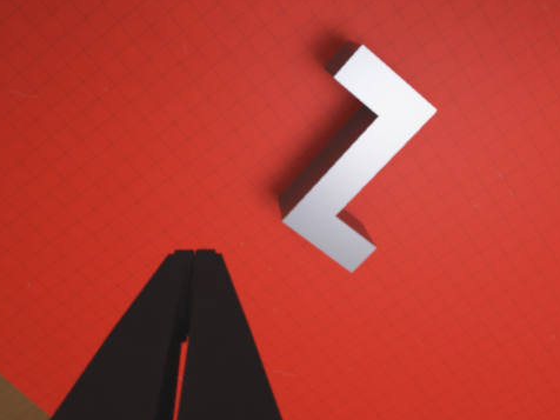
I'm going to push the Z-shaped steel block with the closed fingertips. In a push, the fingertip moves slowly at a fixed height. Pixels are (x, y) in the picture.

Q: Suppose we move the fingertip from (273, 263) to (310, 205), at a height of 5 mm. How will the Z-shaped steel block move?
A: It slides along with almost no turn.
